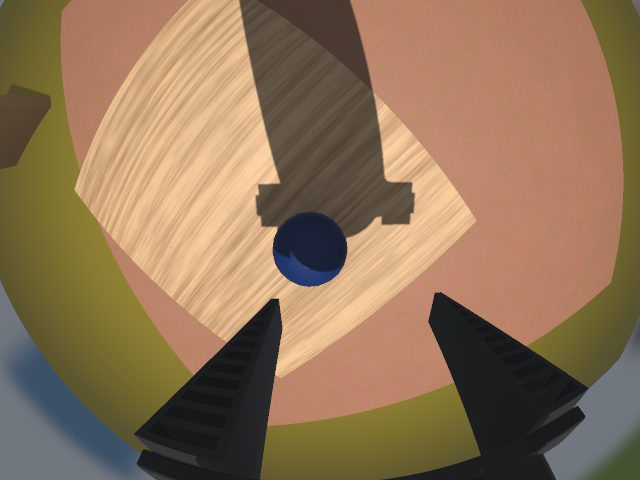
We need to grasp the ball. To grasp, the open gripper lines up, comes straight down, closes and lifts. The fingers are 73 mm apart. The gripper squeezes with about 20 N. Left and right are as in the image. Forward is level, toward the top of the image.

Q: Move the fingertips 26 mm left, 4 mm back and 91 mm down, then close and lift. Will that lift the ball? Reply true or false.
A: true
